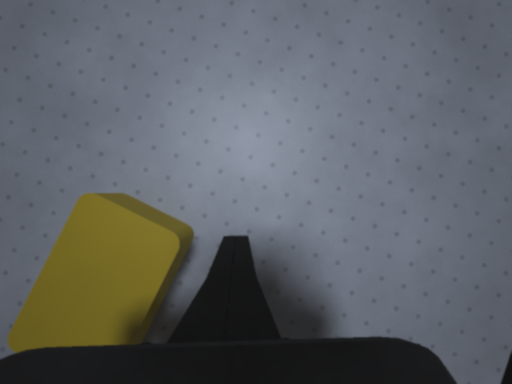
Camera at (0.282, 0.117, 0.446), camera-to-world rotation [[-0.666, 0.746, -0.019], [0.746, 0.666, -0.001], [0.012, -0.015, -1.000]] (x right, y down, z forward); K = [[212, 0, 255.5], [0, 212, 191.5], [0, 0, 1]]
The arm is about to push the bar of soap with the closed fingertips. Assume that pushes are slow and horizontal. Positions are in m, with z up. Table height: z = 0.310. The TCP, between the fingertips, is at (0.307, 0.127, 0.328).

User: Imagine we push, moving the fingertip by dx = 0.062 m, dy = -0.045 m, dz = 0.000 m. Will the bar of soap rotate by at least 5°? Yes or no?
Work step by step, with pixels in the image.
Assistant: The push goes from (236, 240) to (101, 270).
In the image, it goes mostly left.
The center of mass is at (111, 281). Projected to the push's height, it's at (105, 284).
The push's line passes above the center of mass.
Pushing left, above the center of mass, turns it counterclockwise.
Answer: Yes
